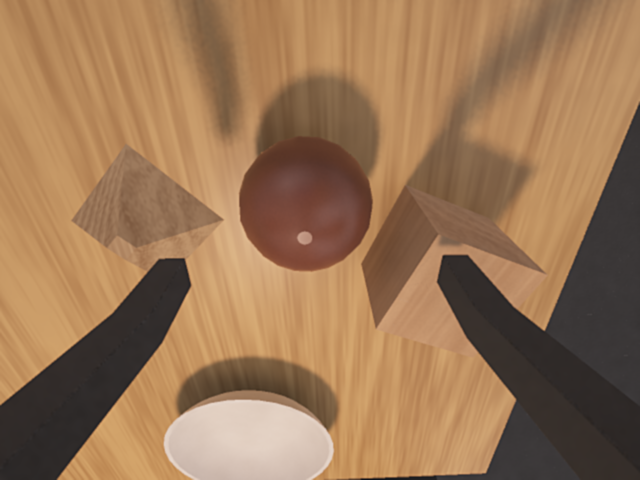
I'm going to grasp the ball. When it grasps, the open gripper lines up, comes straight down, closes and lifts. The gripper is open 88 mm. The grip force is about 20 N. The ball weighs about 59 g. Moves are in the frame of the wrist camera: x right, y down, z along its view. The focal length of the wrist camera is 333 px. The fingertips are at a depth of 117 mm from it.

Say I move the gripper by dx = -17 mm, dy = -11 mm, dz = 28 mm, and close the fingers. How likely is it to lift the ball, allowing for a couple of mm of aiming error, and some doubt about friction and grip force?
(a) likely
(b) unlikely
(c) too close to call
c

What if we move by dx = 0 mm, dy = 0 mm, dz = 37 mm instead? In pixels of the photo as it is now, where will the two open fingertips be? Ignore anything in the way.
[220, 264] and [410, 262]

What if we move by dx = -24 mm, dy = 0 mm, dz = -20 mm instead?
[78, 279] and [383, 275]

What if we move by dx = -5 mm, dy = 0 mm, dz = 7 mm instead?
[181, 270] and [417, 267]

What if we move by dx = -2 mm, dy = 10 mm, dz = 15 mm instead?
[197, 294] and [420, 290]

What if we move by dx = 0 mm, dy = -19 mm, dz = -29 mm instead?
[144, 210] and [478, 206]

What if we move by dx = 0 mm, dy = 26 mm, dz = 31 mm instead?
[216, 323] and [414, 320]

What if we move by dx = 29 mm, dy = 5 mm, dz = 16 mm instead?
[277, 281] and [497, 278]
